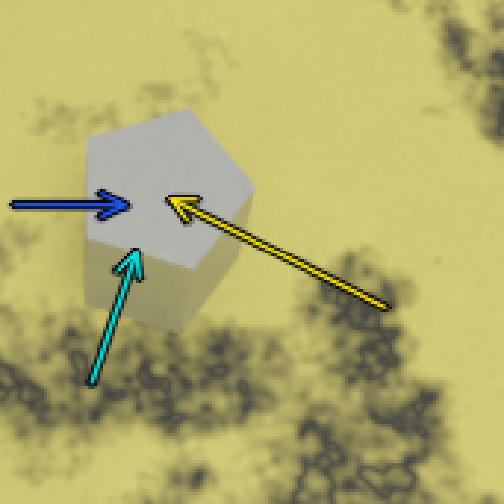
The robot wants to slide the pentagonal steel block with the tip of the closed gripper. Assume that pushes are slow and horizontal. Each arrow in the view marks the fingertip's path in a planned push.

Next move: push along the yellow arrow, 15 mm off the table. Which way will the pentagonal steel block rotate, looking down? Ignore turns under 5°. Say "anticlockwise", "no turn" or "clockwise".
anticlockwise

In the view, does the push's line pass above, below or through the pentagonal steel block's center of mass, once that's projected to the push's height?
Above it

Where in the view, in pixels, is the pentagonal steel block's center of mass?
(157, 224)

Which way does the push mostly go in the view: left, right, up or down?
left

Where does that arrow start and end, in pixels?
From (385, 307) to (171, 199)
